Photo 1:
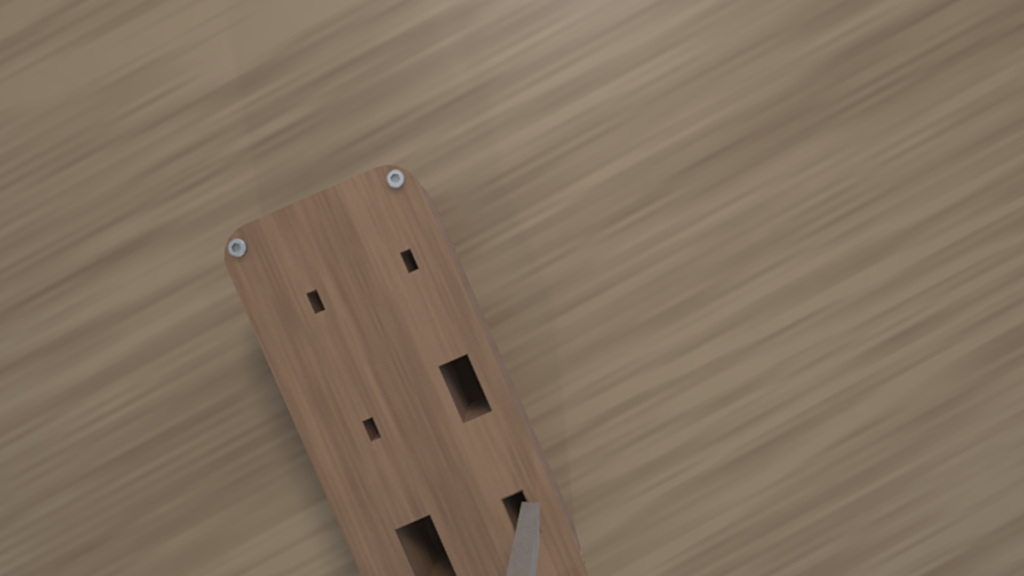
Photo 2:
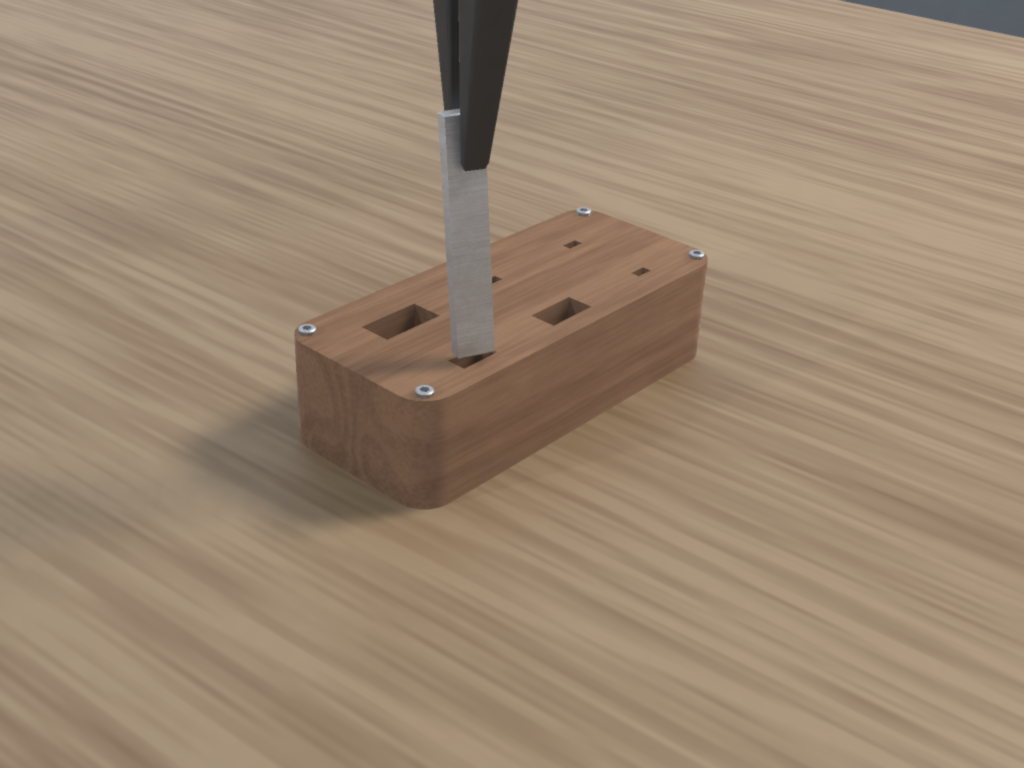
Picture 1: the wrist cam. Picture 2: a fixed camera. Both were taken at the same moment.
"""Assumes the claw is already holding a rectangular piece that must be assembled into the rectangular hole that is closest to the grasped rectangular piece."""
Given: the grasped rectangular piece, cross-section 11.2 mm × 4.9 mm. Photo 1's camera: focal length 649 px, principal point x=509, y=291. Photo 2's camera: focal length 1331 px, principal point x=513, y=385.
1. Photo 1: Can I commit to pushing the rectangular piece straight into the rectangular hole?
Not yet. Swing the rectangular piece's back end 5.9 degrees to the right, pivoting on its tip. Turn it 23.5 degrees anticlockwise, as seen from its back end. Shift the rectangular piece 3 mm to the left and 1 mm toward the viewer. Then push it straight in.
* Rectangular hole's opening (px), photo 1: x=520, y=516
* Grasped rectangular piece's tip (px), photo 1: x=530, y=521
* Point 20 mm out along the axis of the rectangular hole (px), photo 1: x=522, y=543
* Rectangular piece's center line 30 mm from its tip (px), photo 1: x=522, y=571
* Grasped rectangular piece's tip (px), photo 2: x=473, y=352
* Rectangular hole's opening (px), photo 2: x=471, y=355
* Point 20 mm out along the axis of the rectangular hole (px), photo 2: x=472, y=293
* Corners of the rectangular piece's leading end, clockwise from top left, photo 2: x=451, y=353, x=488, y=345, x=494, y=352, x=458, y=359
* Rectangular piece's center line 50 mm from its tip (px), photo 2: x=464, y=182
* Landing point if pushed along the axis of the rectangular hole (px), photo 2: x=473, y=360
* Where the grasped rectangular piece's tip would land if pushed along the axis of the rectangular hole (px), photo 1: x=530, y=518
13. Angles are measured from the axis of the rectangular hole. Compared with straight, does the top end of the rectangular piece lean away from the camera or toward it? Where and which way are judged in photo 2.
away
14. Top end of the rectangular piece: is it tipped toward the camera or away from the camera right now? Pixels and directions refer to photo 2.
away
